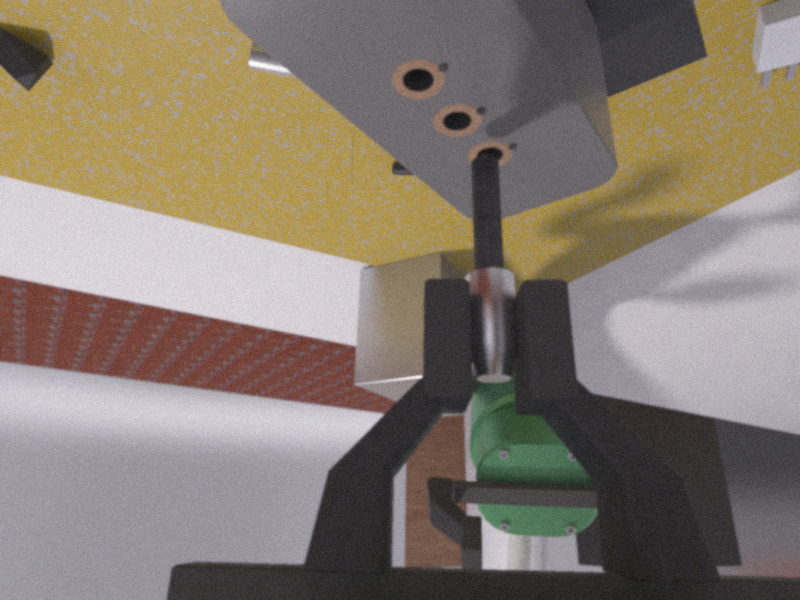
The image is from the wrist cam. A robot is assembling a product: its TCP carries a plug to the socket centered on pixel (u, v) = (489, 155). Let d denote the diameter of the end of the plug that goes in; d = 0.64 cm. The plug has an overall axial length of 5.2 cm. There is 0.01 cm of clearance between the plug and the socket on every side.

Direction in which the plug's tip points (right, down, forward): [0.02, -0.93, 0.38]
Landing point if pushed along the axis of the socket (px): (483, 137)
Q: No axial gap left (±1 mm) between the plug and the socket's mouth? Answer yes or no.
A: No
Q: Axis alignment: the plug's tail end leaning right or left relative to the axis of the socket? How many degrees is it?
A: 0°
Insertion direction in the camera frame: [0.02, -0.93, 0.38]
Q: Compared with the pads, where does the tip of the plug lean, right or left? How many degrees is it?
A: 0°
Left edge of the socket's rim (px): (476, 156)
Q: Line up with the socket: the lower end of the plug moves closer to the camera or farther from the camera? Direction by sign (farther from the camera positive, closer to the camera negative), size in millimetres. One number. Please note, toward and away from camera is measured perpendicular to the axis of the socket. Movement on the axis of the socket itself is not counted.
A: 7
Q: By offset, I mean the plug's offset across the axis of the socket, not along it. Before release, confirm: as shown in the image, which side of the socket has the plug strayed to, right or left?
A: Left
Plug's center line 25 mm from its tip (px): (488, 256)
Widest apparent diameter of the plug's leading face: 19 px
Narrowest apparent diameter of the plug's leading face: 11 px
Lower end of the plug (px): (484, 159)
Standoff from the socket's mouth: 6 mm
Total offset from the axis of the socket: 7 mm
